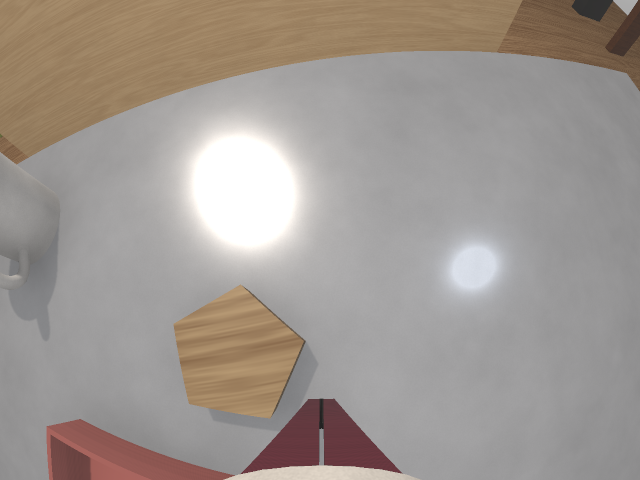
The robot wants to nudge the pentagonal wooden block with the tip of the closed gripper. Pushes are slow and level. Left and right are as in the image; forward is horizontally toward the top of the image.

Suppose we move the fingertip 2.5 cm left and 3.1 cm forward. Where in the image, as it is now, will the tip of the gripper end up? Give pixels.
[274, 343]

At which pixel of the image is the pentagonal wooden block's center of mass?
[238, 354]

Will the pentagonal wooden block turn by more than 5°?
Yes.

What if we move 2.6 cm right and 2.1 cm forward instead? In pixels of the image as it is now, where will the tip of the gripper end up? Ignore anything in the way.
[370, 362]

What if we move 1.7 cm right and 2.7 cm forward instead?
[353, 351]
